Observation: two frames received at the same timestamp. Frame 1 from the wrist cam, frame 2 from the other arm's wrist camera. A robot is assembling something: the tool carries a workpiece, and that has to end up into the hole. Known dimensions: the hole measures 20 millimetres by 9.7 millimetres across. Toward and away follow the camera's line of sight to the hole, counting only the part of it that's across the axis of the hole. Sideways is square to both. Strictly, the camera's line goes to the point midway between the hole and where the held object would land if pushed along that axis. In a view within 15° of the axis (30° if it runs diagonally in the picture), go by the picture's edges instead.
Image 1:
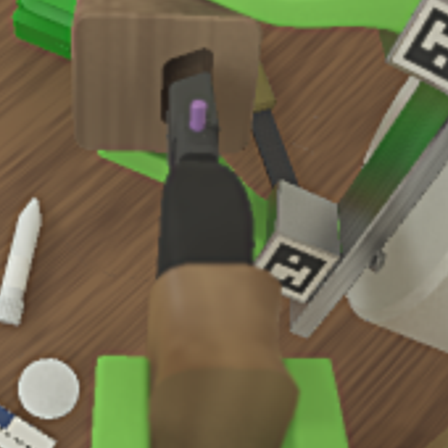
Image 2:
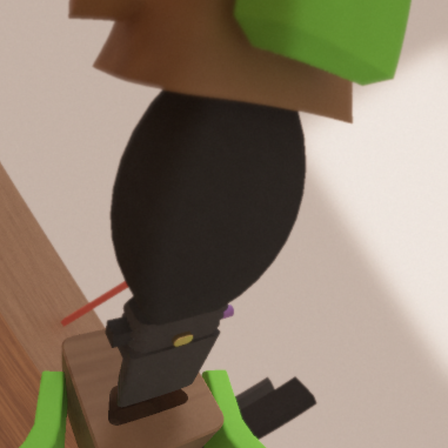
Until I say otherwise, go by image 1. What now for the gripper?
It's lined up and straight, so slide it straight in.
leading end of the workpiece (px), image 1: (187, 110)
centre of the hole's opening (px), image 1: (185, 92)
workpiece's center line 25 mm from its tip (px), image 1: (195, 191)
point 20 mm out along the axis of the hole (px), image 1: (191, 150)
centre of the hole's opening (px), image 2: (144, 396)
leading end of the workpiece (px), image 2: (150, 382)
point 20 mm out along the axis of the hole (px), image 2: (163, 347)
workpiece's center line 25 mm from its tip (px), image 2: (179, 304)
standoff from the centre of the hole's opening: 6.7 mm
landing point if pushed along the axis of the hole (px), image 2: (144, 396)
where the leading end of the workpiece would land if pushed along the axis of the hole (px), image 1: (185, 92)
